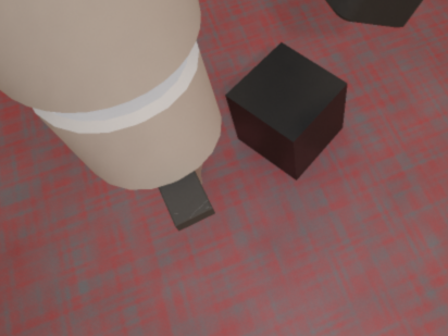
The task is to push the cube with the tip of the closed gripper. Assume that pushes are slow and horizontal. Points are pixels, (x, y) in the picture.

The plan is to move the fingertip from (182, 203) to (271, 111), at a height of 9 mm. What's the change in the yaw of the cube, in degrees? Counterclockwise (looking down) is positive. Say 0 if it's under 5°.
-39
